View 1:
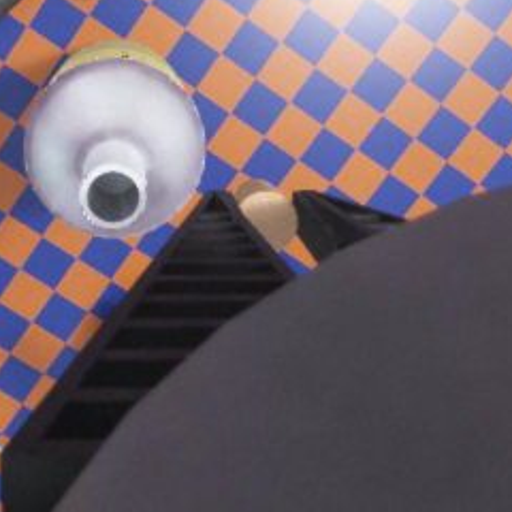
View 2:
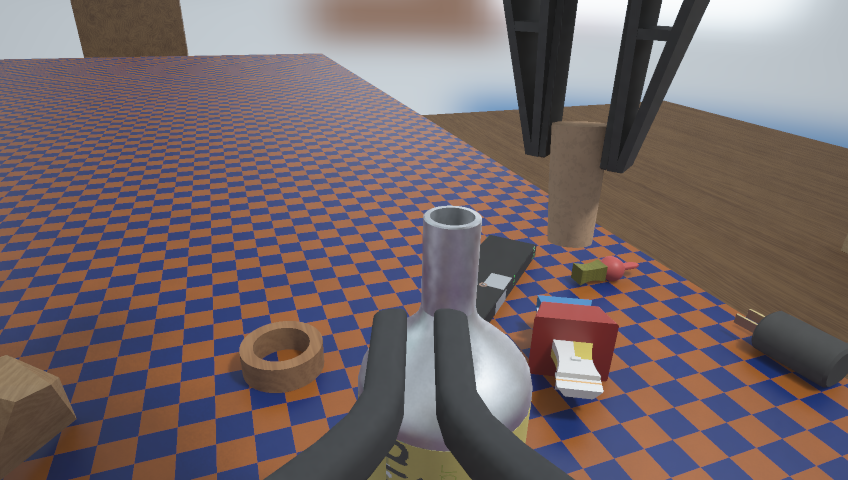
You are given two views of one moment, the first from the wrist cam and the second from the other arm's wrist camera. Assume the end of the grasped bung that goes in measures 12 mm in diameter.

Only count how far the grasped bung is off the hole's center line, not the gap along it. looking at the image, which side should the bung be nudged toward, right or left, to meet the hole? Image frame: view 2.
left
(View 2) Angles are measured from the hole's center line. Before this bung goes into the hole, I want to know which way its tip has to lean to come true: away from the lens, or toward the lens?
Away from the lens
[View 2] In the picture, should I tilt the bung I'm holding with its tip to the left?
Yes
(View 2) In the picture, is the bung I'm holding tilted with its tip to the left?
No
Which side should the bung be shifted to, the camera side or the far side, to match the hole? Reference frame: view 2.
The far side, 14.5 mm.
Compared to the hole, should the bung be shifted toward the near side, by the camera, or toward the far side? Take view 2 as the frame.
Toward the far side, 14.5 mm.
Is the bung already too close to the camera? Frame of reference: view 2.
Yes
